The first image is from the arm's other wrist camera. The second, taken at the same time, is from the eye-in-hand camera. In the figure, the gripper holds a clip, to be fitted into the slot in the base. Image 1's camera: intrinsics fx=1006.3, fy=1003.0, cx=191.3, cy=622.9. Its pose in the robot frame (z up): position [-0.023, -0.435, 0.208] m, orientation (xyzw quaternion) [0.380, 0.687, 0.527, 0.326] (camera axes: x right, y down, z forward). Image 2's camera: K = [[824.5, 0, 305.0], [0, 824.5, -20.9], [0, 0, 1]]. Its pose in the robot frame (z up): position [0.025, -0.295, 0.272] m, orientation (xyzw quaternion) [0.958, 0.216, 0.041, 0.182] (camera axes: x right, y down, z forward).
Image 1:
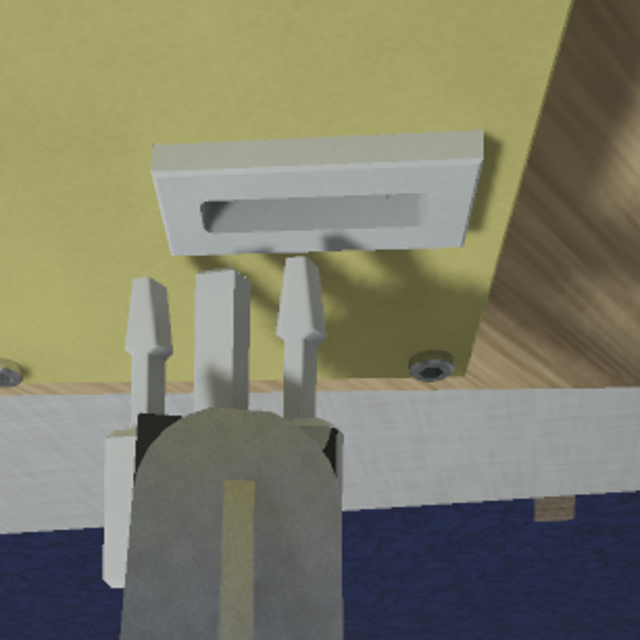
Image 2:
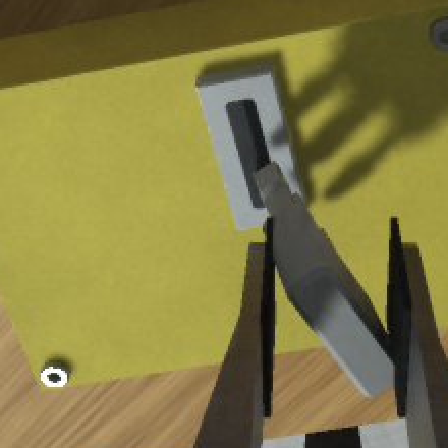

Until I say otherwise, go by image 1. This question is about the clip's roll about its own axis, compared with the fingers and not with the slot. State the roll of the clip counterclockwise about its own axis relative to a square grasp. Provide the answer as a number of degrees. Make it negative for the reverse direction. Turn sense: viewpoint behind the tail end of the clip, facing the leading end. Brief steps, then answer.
Across its leading end, its midline runs from (141, 285) to (312, 262)
Square in the fingers, that would run from (129, 270) to (315, 277)
So it's rolled about 30° counterclockwise
=> 30

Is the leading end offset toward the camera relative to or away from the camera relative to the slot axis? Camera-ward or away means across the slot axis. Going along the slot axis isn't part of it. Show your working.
Image 1: leading end at (223, 274), slot at (314, 213)
Image 2: leading end at (291, 205), slot at (253, 155)
Let g be the gap along the axis, d the offset away from image 1's camera, and s the offset to the right in image 1
s ≈ -9.7 mm
In image 1 it looks 6.1 mm out along the axis: 0.81 g + 0.58 d + 0.03 s = 6.1
In image 2 it looks 8.1 mm across the axis (right is positive): 0.97 d - 0.24 s = 8.1
Solving: g = 3.6 mm, d = 6.0 mm
=> Away

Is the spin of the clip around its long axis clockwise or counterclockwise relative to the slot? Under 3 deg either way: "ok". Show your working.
Across its leading end, its midline runs from (141, 285) to (312, 262)
Matched to the slot, that would run from (131, 276) to (317, 271)
So it's rolled about 18° counterclockwise
=> Counterclockwise

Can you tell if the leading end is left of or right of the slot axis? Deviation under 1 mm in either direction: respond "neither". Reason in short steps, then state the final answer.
Leading end at (223, 274), slot at (314, 213)
Gap along the axis ≈ 3.6 mm
Pushed straight in, it lands at (224, 246)
Its miss has a component of 88.1 px left
Scale that way ≈ 9.07 px/mm
Offset = 88.1 / 9.07 = 9.7 mm
=> Left

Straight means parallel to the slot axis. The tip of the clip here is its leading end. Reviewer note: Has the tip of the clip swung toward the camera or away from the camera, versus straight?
The tip has swung 15° toward the camera.

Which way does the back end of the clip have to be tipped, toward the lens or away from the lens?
Toward the lens
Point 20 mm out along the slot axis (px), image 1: (310, 384)
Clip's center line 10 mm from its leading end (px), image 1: (222, 363)
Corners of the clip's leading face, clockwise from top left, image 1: (131, 279), (305, 255), (319, 268), (150, 290)
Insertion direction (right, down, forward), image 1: [0.05, -0.97, 0.23]
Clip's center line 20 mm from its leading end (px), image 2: (321, 272)
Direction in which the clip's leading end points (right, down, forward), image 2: [-0.26, -0.31, 0.92]
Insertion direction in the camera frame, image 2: [0.00, -0.37, 0.93]
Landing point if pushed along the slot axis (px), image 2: (292, 194)

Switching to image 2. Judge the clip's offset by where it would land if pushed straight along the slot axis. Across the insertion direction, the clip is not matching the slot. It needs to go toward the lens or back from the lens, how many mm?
Toward the lens, 8.4 mm.

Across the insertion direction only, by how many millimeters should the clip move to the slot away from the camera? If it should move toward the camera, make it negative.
-8.4 mm
